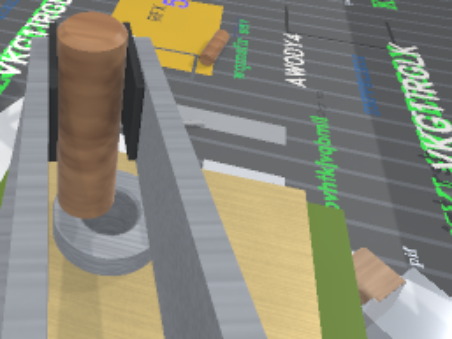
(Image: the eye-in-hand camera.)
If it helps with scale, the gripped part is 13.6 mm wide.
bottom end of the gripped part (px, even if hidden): (85, 199)
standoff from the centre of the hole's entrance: 6 mm
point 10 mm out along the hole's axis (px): (111, 180)

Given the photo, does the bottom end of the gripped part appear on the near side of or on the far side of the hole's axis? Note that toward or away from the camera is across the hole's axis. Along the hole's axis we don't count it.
near side
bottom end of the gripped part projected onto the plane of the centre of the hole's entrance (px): (84, 215)
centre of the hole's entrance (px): (109, 208)
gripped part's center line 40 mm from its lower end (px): (91, 61)

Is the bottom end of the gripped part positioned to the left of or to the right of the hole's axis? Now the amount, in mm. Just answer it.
left, 6 mm

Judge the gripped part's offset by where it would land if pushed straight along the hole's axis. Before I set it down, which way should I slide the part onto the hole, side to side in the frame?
Right
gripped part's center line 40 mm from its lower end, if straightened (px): (92, 60)
